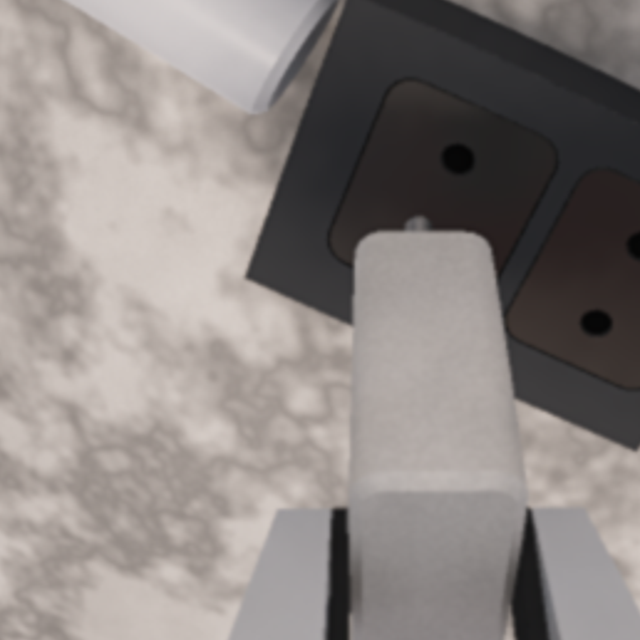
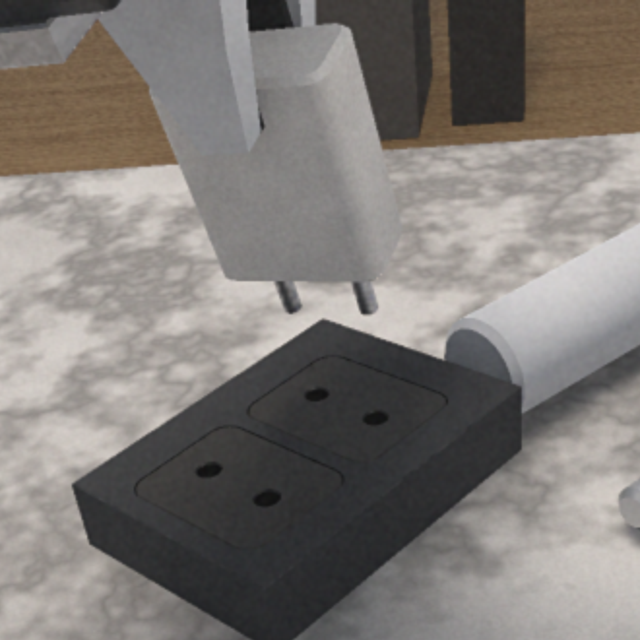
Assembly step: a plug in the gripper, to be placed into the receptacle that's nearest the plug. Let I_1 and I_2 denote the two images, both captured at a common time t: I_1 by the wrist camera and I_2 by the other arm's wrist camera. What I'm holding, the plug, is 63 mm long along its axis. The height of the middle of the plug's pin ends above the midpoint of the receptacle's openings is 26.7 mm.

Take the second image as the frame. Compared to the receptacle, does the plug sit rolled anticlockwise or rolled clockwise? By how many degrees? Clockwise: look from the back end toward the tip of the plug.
Anticlockwise, 19.7°

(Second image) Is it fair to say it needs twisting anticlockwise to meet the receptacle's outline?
No

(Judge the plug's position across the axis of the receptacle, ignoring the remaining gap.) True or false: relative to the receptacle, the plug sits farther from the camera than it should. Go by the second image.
False

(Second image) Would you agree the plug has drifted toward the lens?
Yes

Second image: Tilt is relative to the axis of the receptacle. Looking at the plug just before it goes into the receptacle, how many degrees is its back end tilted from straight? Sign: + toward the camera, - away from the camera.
+9.6°

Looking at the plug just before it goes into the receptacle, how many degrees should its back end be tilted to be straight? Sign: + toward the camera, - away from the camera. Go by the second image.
-9.6°

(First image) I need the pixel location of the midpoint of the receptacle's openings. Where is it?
[437, 202]

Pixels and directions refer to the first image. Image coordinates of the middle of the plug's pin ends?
[416, 276]

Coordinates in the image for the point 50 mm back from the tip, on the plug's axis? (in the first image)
[429, 512]

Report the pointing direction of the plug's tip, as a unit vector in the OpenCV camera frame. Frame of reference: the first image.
[-0.03, -0.61, 0.79]

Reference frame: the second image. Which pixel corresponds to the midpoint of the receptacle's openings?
[345, 405]

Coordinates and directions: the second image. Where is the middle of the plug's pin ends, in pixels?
[331, 309]

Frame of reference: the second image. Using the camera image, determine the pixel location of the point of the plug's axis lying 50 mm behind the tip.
[265, 114]

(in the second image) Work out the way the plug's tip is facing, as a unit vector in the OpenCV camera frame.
[0.31, 0.60, 0.74]

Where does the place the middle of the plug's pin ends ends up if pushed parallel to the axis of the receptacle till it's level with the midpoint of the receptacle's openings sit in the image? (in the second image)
[342, 408]

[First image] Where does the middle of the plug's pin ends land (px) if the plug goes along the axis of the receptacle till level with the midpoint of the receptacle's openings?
[444, 205]

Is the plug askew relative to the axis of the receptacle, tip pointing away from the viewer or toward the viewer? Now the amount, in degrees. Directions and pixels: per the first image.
Toward, 1.1°

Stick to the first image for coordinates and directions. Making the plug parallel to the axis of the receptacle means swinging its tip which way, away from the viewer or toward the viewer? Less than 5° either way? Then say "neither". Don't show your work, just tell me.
neither

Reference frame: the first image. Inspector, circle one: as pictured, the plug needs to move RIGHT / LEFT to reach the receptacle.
Left
